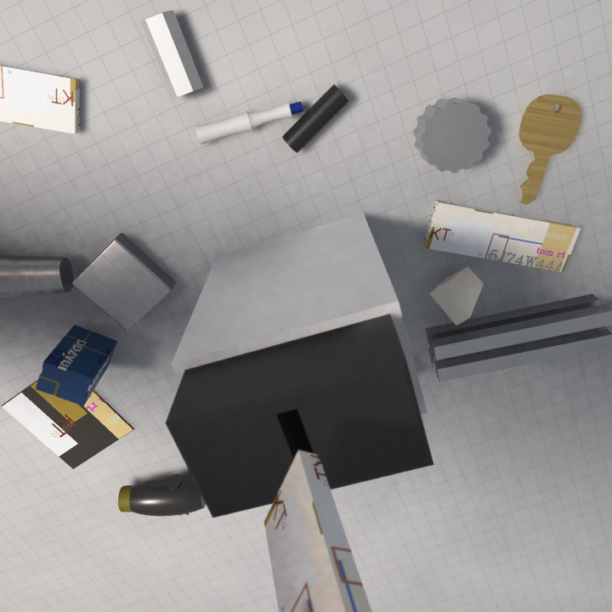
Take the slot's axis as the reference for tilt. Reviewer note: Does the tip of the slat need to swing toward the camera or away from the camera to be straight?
The tip needs to swing 2° toward the camera.
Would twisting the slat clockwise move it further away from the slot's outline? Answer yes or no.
Yes
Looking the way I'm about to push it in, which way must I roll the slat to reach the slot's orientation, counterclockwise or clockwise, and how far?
Counterclockwise, 41°.
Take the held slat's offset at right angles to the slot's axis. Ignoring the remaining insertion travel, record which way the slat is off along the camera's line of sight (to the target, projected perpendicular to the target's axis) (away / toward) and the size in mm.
Toward, 1 mm
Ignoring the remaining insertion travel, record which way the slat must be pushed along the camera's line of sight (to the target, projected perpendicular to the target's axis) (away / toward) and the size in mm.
Away, 1 mm
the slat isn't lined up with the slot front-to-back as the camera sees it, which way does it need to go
back, away from the camera
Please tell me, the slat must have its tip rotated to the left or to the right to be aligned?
To the right.
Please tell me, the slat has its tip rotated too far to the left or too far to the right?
Too far to the left.
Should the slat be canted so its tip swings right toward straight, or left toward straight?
Right
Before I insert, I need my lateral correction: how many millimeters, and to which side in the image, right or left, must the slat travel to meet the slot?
2 mm, right
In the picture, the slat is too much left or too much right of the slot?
Too much left
